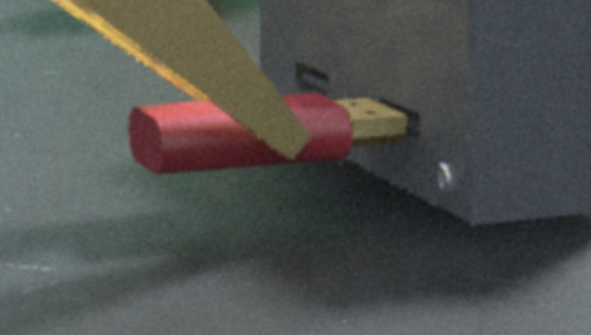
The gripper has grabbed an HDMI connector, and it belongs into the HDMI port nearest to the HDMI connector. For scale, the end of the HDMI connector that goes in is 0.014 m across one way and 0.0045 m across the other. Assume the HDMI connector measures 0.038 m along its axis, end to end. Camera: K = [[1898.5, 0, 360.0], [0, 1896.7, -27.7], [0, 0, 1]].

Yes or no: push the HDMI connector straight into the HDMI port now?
Yes. It's lined up and straight, so guide it straight in.
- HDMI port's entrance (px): (399,121)
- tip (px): (387,121)
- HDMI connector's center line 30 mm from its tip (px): (197,136)
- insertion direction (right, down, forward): [0.91, -0.04, 0.41]
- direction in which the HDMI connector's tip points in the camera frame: [0.91, -0.04, 0.41]
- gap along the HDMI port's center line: 2 mm
